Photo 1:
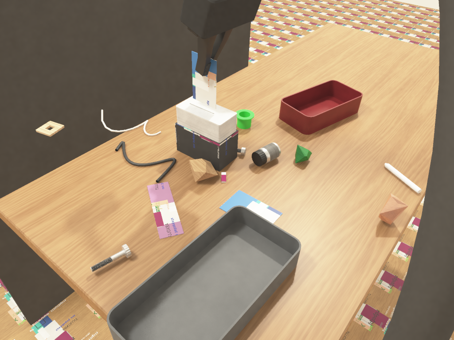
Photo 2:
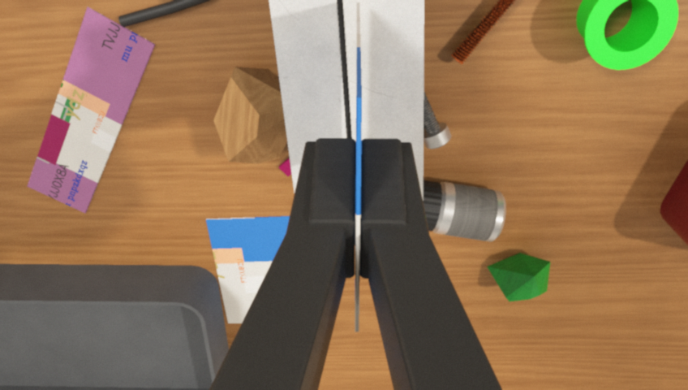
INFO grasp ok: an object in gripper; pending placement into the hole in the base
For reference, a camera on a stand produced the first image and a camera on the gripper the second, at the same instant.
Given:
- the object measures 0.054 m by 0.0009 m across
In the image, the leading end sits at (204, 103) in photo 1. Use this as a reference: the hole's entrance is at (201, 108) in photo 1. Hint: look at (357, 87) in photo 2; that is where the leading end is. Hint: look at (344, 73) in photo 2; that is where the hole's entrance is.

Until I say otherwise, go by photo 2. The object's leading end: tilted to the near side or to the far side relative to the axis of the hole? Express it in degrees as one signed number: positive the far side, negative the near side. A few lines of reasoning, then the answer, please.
Leading end at (357, 87)
50 mm back along its center line: (357, 151)
If it were straight, that would be at (356, 150)
The difference has a component of 1.4 px to the far side
At about 3.6 px/mm, that's 1.4 / 3.6 = 0.4 mm
Its tail end leans asin(0.4 / 50) = 0° that way
=> 0
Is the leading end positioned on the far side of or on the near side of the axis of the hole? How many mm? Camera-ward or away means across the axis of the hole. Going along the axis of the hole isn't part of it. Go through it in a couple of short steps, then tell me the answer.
Photo 2: leading end at (357, 87), hole at (344, 73)
Photo 1: leading end at (204, 103), hole at (201, 108)
Let g be the gap along the axis, d the offset away from photo 2's camera, and s the offset to the right in photo 2
s ≈ 4.5 mm
In photo 2 it looks 4.0 mm out along the axis: 0.29 g + 0.96 d - 0.04 s = 4.0
In photo 1 it looks 8.0 mm out along the axis: 0.86 g - 0.37 d + 0.35 s = 8.0
Solving: g = 8.3 mm, d = 1.9 mm
=> Far side, 1.9 mm
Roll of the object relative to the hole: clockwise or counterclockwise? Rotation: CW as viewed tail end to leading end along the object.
Clockwise
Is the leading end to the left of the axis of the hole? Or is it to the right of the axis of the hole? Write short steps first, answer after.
Leading end at (357, 87), hole at (344, 73)
Gap along the axis ≈ 8.3 mm
Pushed straight in, it lands at (357, 79)
Its miss has a component of 13.1 px right
Scale that way ≈ 2.88 px/mm
Offset = 13.1 / 2.88 = 4.5 mm
=> Right
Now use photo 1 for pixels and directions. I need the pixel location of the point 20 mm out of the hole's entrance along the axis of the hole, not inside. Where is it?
(201, 98)
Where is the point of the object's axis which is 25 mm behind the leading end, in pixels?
(204, 90)
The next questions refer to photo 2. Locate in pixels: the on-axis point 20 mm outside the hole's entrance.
(343, 92)
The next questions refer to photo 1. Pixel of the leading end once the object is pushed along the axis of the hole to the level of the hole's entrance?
(204, 107)
